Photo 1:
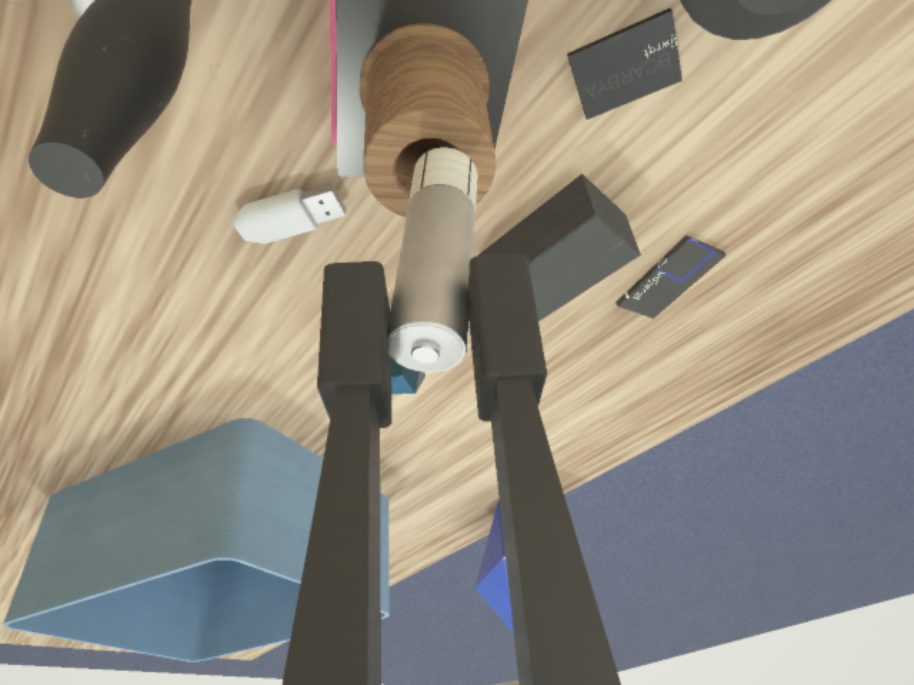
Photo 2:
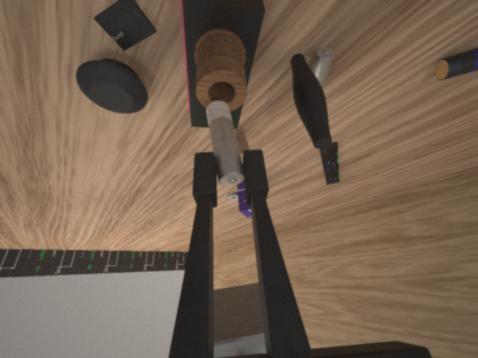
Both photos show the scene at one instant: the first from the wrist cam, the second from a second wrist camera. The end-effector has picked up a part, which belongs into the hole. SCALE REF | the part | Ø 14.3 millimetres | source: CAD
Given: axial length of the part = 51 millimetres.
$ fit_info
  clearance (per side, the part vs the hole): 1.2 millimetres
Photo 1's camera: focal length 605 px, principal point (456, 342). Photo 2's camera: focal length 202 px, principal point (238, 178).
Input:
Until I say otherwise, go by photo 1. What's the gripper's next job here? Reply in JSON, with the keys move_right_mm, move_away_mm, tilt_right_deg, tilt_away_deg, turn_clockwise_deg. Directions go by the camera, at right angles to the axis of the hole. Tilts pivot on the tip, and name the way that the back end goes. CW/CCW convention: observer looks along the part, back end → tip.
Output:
{"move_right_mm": -3.5, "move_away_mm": 4.3, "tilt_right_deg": 7, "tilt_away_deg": 0, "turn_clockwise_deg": 0}
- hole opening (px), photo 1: (430, 170)
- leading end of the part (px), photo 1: (445, 174)
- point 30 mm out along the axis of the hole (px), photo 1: (436, 257)
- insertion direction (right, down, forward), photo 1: [-0.07, -0.78, 0.62]
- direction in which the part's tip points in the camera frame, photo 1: [0.06, -0.78, 0.62]
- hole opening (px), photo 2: (222, 94)
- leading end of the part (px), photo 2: (217, 109)
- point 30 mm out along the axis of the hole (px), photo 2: (223, 132)
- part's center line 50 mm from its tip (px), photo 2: (232, 180)
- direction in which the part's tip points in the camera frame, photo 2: [-0.20, -0.88, 0.43]
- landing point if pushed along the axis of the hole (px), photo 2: (217, 100)
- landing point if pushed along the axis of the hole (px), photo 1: (443, 153)
